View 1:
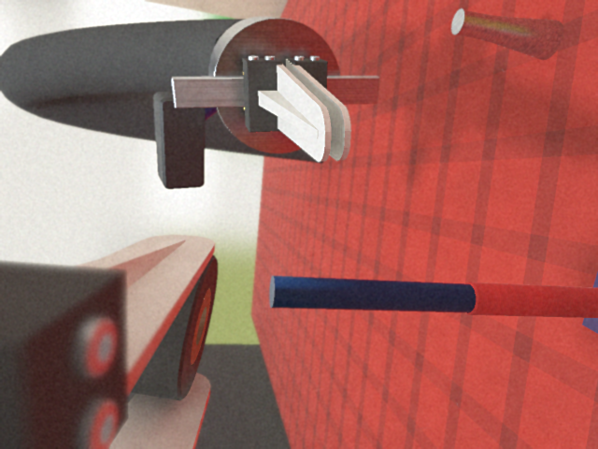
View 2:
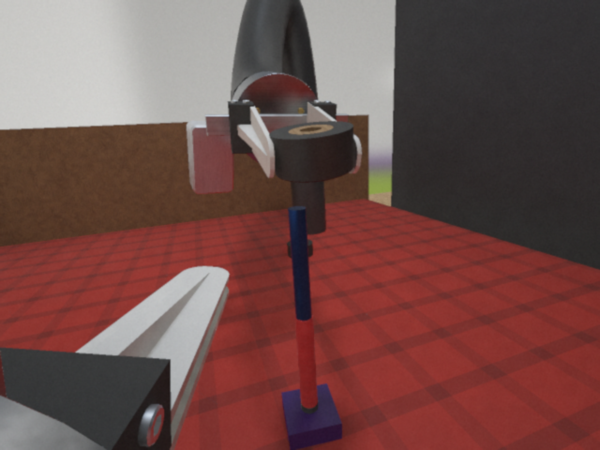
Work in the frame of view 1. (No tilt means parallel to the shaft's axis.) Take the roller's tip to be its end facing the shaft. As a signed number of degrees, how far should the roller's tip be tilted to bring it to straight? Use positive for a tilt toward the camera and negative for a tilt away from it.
-8.0°

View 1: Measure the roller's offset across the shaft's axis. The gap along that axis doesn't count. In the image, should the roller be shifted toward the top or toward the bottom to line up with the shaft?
Toward the top

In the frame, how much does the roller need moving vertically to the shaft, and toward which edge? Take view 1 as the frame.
10 mm, toward the top edge

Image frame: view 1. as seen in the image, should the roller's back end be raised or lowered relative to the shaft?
it should be lowered.

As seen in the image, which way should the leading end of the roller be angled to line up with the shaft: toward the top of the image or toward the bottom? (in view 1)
top

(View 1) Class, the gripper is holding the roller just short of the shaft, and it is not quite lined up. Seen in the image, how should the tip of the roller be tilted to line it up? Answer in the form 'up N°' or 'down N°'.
up 9.0°

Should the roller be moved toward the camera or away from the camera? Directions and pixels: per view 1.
toward the camera

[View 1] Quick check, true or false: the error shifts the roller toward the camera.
False

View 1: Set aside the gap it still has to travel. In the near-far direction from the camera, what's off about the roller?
It's too far from the camera.
